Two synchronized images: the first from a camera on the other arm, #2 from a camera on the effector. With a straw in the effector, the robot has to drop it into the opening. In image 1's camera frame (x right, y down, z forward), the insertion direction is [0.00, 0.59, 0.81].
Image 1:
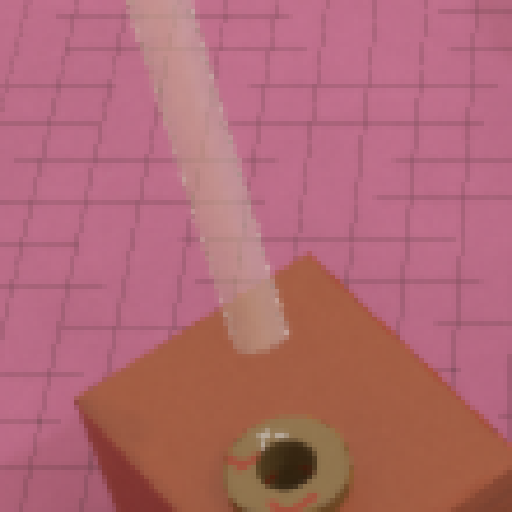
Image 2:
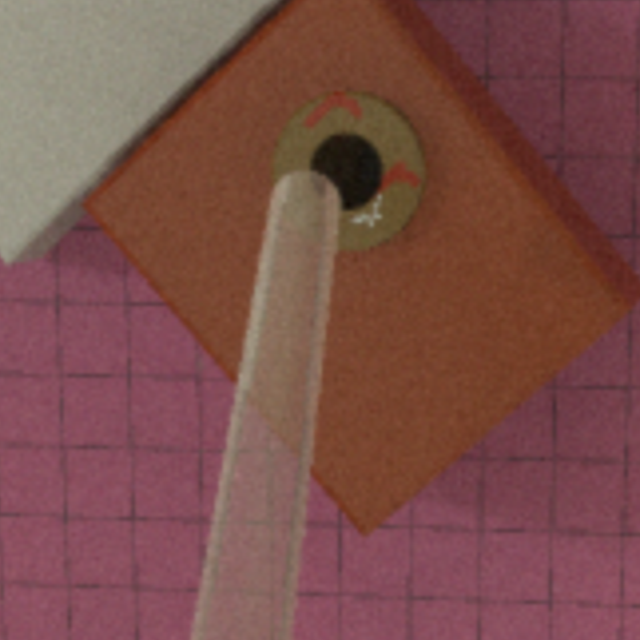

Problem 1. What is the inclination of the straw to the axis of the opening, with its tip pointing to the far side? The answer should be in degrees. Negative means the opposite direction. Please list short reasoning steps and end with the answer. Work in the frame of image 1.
If it were straight, the straw would be seen about 40° from end-on
It's seen about 59° from end-on
Its back end leans 59 - 40 = 19° to the far side, so its tip points to the near side
Answer: -19
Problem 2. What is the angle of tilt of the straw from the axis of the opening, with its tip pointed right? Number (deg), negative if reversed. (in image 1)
2
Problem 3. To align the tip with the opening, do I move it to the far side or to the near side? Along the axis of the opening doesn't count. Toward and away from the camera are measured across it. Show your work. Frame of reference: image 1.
Tip at (260, 337), opening at (286, 464)
Gap along the axis ≈ 22.4 mm
Pushed straight in, it lands at (287, 448)
Its miss has a component of 15.8 px to the far side
Scale that way ≈ 6.38 px/mm
Offset = 15.8 / 6.38 = 2.5 mm
Answer: Near side
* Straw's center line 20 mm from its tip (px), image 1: (215, 189)
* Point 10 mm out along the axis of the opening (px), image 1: (274, 417)
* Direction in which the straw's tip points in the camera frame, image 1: [0.14, 0.80, 0.59]
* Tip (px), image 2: (305, 204)
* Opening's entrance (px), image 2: (346, 171)
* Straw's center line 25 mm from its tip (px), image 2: (291, 302)
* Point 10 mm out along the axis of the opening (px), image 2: (328, 173)
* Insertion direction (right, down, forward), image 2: [0.15, -0.30, 0.94]
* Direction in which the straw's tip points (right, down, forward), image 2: [0.01, -0.57, 0.82]
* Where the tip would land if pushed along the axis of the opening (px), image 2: (347, 197)
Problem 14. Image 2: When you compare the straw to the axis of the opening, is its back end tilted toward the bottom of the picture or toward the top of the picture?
Down
